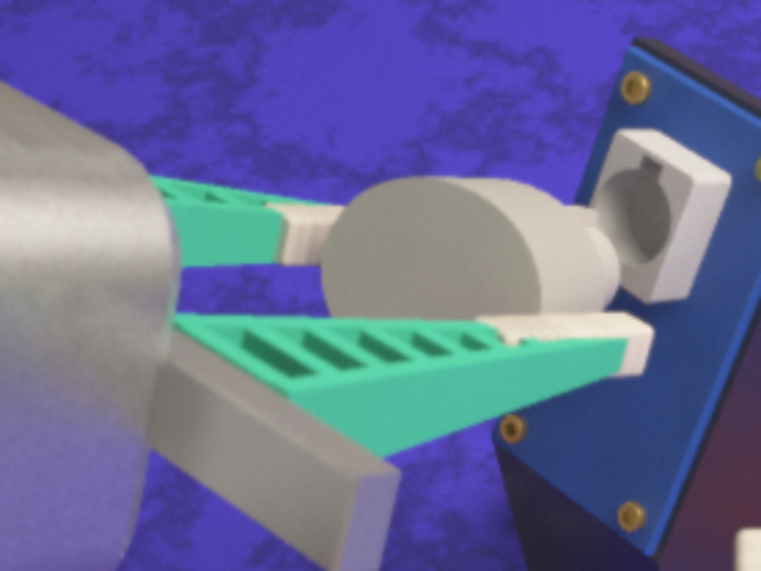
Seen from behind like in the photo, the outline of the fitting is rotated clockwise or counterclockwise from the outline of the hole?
counterclockwise
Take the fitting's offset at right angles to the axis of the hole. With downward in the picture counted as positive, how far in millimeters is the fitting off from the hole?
+8 mm
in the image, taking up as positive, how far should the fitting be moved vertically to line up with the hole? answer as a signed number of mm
+8 mm
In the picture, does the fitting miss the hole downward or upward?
It misses downward in the picture.
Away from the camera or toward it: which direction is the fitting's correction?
Toward the camera.
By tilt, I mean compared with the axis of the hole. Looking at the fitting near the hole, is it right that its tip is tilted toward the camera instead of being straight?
No
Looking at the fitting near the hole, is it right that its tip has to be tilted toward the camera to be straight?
Yes
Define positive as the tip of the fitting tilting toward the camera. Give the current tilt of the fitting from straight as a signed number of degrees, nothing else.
-12
